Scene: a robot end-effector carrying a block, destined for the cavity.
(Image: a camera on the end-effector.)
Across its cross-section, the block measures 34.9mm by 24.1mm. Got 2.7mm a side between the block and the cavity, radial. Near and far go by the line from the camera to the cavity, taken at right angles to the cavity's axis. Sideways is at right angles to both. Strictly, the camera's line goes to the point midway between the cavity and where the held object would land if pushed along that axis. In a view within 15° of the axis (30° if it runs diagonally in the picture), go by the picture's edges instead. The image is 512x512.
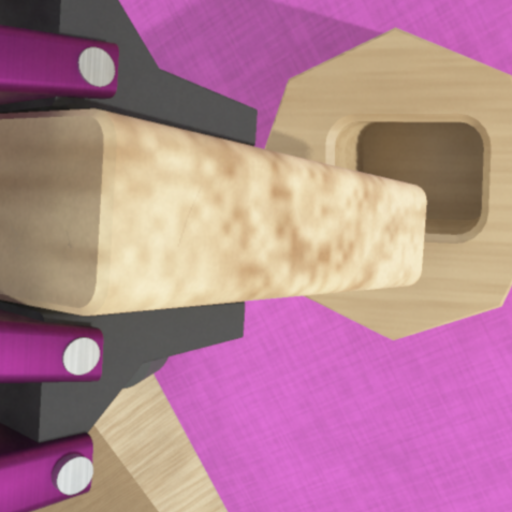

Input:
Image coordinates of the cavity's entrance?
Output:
(405, 178)
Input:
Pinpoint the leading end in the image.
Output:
(361, 232)
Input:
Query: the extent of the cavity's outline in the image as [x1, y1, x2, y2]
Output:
[332, 121, 484, 237]
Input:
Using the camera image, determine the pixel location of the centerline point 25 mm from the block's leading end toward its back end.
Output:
(302, 227)
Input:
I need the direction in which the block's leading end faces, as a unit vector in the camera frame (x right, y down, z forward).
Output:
[0.48, 0.00, 0.88]
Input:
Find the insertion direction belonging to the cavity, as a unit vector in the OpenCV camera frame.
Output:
[0.25, -0.20, 0.95]
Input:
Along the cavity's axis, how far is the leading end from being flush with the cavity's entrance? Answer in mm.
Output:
Hard to tell when looking along the axis: probably 10 to 28 mm. A side view would settle it.
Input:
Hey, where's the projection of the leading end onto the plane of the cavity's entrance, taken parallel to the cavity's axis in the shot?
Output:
(377, 223)
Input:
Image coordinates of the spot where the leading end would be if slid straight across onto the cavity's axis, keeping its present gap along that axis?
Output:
(391, 183)
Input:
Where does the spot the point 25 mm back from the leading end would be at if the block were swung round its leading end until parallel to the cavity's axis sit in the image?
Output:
(328, 251)
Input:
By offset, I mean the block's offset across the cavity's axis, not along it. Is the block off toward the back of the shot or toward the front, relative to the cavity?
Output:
Toward the back
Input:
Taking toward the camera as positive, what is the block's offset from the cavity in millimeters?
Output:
-12.2 mm
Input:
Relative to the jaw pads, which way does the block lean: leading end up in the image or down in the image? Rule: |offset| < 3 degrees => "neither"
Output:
neither
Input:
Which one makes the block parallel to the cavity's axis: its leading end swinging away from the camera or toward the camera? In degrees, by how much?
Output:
8 degrees away
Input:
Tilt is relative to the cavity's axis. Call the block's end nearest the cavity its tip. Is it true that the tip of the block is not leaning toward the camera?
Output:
No
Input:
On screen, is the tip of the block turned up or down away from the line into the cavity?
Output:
down
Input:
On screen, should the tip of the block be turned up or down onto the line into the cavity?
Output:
up
